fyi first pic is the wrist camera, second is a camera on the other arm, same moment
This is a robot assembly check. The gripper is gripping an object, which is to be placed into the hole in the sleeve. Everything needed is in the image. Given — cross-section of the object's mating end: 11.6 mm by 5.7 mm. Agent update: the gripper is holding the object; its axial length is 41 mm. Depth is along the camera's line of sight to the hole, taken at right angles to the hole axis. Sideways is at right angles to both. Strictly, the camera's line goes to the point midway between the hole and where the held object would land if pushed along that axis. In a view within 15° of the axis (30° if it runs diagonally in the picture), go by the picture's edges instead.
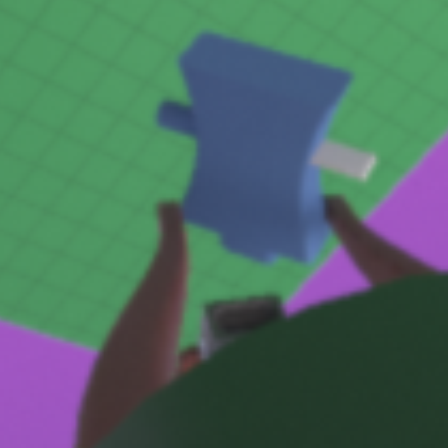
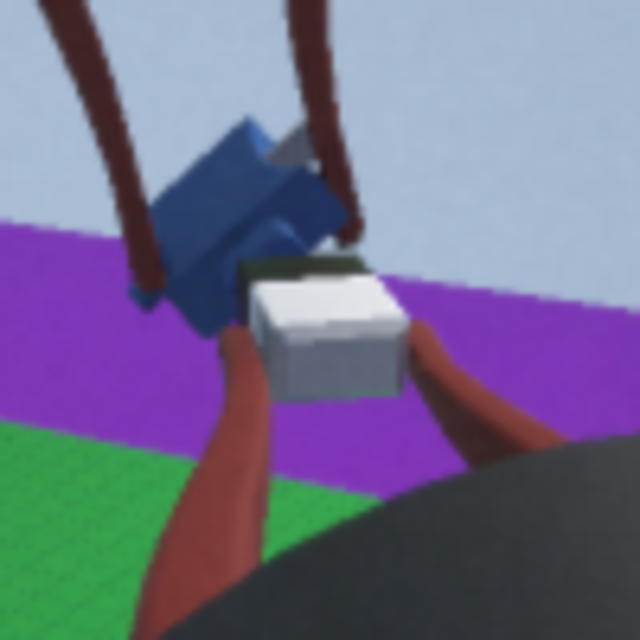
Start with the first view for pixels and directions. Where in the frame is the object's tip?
(250, 248)
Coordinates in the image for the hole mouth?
(247, 316)
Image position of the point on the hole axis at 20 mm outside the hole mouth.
(258, 247)
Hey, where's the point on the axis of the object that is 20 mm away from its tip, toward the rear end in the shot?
(257, 166)
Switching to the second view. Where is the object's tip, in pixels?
(266, 266)
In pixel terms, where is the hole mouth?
(297, 292)
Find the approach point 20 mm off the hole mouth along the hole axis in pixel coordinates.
(266, 241)
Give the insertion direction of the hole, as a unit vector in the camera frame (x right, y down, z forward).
[0.12, 0.40, -0.91]
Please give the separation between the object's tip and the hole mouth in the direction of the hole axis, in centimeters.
1.70
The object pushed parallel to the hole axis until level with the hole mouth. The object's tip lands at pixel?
(293, 311)
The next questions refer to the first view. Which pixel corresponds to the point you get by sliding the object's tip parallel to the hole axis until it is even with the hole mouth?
(241, 306)
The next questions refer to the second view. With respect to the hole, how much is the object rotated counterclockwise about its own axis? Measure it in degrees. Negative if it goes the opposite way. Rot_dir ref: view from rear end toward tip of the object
-39
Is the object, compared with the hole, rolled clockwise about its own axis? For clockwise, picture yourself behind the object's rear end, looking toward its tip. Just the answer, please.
Yes
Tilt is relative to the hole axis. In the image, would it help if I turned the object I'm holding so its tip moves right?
No
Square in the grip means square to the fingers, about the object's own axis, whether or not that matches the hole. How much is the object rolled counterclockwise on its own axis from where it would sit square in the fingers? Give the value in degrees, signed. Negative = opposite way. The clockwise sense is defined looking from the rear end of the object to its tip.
-31
